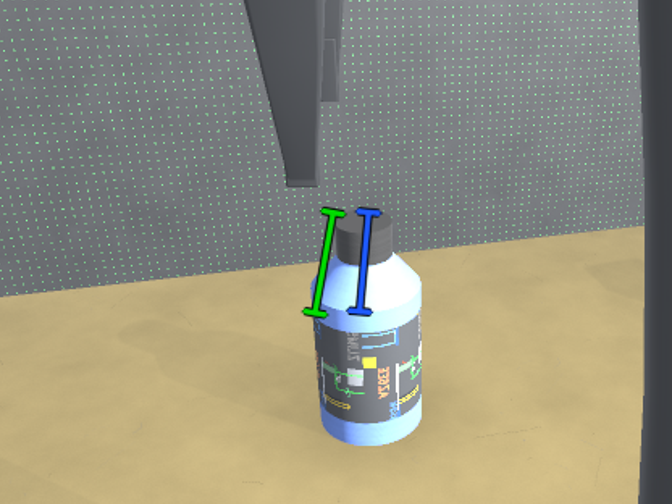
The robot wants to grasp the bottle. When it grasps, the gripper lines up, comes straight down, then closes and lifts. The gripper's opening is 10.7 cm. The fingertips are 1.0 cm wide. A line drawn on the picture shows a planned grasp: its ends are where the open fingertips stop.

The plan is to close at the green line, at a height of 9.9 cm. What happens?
A finger catches its edge, and pushes it aside.
